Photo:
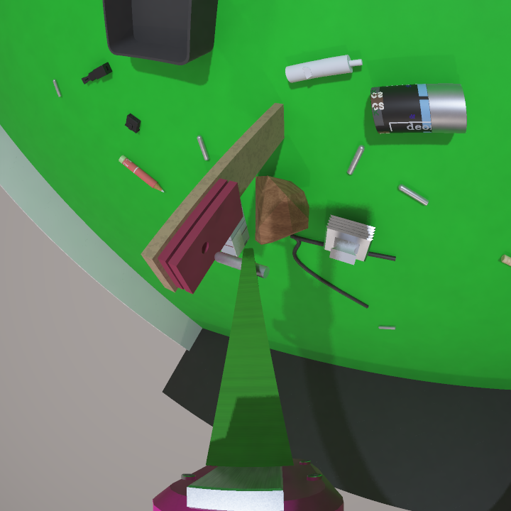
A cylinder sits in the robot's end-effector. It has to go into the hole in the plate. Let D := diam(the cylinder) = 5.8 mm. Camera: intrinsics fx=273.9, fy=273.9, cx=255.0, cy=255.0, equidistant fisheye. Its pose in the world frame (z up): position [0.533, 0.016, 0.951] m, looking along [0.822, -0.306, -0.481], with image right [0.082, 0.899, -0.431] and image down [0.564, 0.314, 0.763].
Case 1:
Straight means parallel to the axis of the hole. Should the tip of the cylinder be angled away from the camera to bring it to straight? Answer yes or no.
no
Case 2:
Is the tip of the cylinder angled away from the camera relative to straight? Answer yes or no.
yes
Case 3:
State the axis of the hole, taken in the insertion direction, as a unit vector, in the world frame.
[0.00, -1.00, 0.00]
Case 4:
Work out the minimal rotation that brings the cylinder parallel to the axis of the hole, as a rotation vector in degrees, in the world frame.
[-3, 0, -9]
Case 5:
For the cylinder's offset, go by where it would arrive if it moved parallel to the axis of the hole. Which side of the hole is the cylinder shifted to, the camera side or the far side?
The far side, 4.1 mm.
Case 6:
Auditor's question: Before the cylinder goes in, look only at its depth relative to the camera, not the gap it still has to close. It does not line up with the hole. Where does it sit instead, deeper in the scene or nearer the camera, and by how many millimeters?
Deeper in the scene, 4.1 mm
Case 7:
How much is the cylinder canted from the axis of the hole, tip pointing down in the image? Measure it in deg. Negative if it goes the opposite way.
+1.4
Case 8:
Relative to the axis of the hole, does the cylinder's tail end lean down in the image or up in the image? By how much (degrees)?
Up, 1.4°
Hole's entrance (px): [205, 247]
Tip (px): [215, 255]
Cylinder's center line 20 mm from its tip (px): [247, 266]
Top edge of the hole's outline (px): [207, 241]
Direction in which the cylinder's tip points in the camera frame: [-0.85, -0.26, 0.46]
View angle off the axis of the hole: 61.8°
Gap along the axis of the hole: 5.3 mm
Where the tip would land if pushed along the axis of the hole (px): [207, 252]
